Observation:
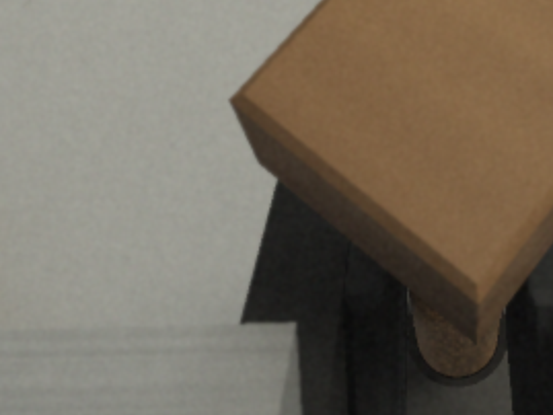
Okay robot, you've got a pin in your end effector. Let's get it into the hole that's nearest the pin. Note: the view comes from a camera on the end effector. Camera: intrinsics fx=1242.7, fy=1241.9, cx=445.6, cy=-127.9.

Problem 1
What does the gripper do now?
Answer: It's lined up and straight, so guide it straight in.
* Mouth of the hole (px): x=457, y=332
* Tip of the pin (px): x=457, y=333
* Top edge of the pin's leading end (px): x=457, y=292
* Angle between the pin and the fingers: 44 degrees
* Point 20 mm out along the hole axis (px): x=456, y=279
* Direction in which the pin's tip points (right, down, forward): [0.01, 0.50, 0.86]
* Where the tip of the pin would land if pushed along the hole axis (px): x=457, y=334
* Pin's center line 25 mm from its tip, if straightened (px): x=455, y=265
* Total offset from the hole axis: 0.1 mm
